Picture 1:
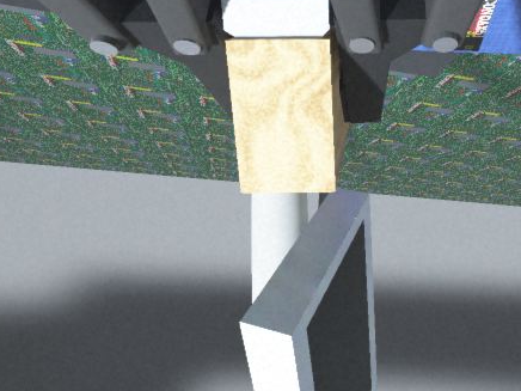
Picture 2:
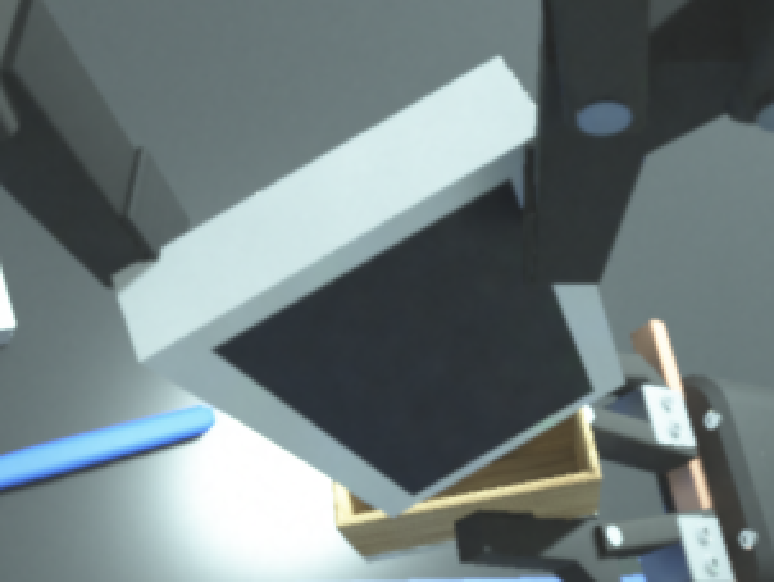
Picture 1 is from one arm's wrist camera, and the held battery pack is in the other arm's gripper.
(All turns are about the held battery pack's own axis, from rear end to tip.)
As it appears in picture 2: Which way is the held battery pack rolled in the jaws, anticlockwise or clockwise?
anticlockwise
